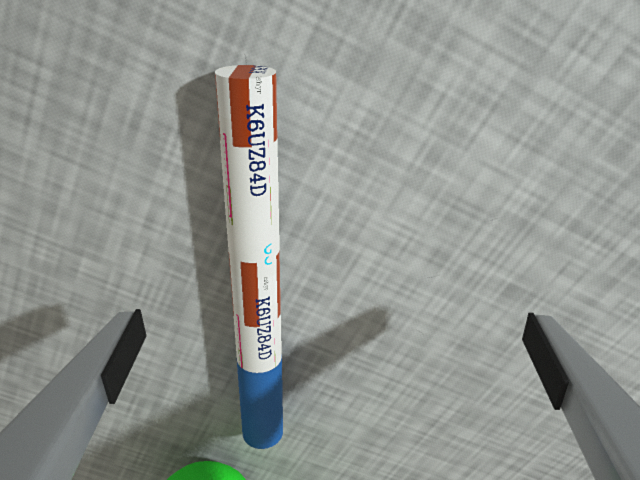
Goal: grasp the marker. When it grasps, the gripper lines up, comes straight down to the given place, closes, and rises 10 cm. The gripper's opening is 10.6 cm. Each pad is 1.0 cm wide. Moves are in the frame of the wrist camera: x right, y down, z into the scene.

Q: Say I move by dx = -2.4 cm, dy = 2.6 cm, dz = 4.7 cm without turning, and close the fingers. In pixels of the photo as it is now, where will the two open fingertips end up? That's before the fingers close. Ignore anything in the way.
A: (120, 373) and (407, 376)

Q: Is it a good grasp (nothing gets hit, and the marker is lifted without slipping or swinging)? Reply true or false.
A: true
